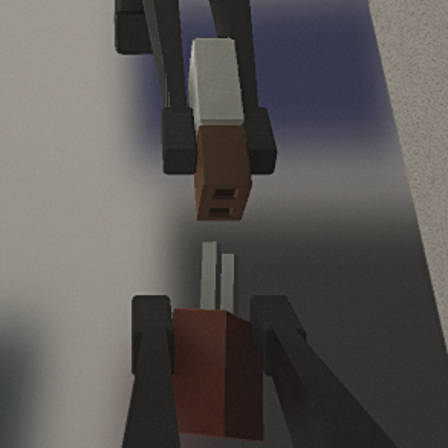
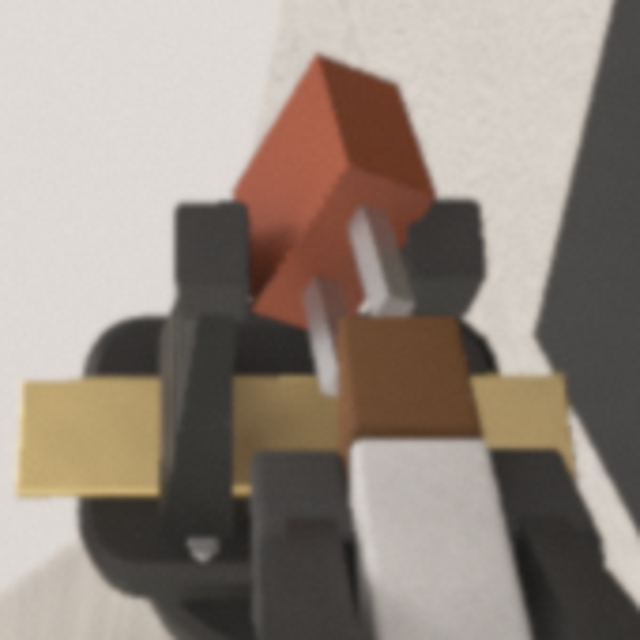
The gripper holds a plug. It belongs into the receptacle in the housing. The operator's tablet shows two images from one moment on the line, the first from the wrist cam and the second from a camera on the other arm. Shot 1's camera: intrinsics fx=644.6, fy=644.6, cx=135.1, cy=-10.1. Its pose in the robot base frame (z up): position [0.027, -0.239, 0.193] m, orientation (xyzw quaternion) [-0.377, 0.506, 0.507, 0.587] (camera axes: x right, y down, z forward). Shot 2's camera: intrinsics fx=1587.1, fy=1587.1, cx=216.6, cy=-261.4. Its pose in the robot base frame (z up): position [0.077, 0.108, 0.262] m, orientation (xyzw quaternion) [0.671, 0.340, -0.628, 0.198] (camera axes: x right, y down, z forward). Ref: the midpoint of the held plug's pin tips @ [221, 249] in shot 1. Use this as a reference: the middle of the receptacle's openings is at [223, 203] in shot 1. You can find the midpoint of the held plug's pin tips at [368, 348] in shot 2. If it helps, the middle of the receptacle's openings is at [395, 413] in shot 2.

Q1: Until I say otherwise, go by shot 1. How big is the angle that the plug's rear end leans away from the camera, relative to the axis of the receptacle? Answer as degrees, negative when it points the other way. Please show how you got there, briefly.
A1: If it were straight, the plug would be seen about 71° from end-on
It's seen about 77° from end-on
Its rear end leans 77 - 71 = 6° further from the camera, so its tip points nearer to the camera
Answer: 6
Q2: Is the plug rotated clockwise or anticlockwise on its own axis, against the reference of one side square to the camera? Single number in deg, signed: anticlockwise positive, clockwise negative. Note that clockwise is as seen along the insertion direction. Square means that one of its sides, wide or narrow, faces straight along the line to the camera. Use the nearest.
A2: 22
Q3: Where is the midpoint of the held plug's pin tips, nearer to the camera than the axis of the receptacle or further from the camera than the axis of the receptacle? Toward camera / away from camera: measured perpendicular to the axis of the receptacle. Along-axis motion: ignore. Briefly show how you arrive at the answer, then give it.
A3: Shot 1: tip at [221, 249], receptacle at [223, 203]
Shot 2: tip at [368, 348], receptacle at [395, 413]
Let g be the gap along the axis, d the offset away from shot 1's camera, and s the offset to the right in shot 1
s ≈ -1.5 mm
In shot 1 it looks 11.1 mm out along the axis: 0.93 g + 0.38 d = 11.1
In shot 2 it looks 7.2 mm out along the axis: 0.64 g + 0.73 d - 0.22 s = 7.2
Solving: g = 12.6 mm, d = -1.6 mm
Answer: nearer
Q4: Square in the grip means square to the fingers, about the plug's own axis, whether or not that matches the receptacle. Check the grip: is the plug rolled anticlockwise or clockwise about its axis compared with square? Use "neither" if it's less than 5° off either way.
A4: anticlockwise
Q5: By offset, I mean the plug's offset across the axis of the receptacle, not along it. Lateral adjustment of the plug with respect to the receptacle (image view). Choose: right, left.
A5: Right
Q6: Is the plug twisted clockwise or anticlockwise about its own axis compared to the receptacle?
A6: anticlockwise
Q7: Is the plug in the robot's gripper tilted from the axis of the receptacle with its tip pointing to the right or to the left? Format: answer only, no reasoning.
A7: right
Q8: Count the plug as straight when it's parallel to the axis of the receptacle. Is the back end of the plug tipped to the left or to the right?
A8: left
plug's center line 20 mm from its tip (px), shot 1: [219, 338]
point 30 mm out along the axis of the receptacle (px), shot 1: [234, 325]
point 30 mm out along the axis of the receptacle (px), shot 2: [369, 248]
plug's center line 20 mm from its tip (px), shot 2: [338, 231]
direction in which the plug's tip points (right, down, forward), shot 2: [0.10, 0.39, -0.91]
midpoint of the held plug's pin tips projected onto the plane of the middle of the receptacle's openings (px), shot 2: [379, 425]
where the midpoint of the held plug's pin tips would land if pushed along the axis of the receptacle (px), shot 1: [217, 201]
